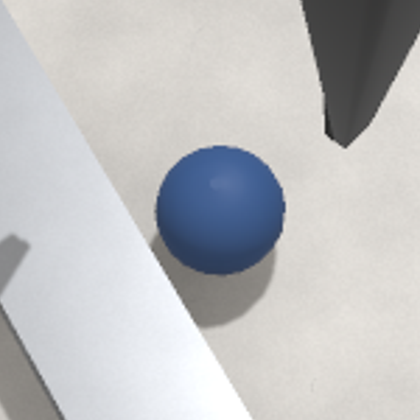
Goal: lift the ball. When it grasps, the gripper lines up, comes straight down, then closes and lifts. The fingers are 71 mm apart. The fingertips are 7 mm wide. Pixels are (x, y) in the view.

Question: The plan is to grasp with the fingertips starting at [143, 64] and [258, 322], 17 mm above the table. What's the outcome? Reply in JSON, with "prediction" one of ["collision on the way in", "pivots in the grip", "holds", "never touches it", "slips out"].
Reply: {"prediction": "holds"}
